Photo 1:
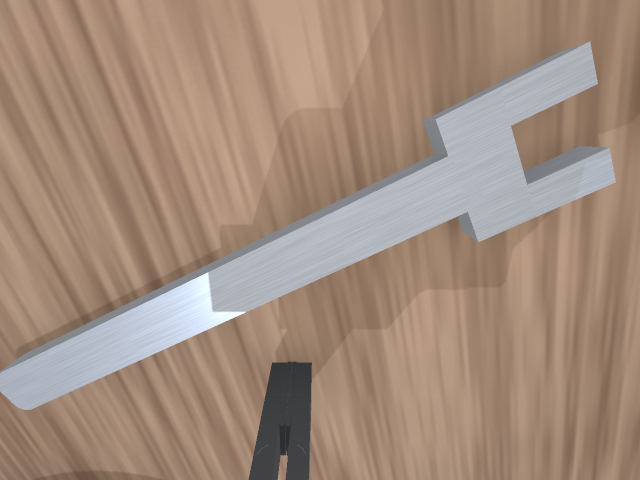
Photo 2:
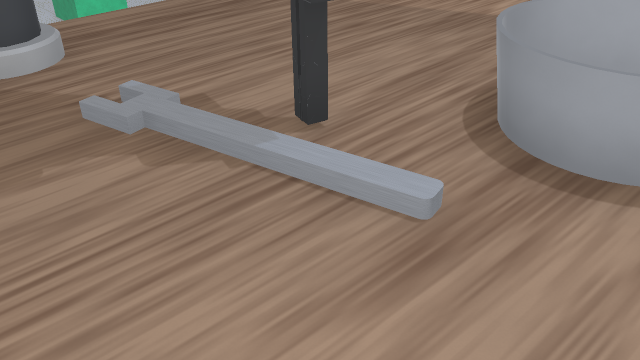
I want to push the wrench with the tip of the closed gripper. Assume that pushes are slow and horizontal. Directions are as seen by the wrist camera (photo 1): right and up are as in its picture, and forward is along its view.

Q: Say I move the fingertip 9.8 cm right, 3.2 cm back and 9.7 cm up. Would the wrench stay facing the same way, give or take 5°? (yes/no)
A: no
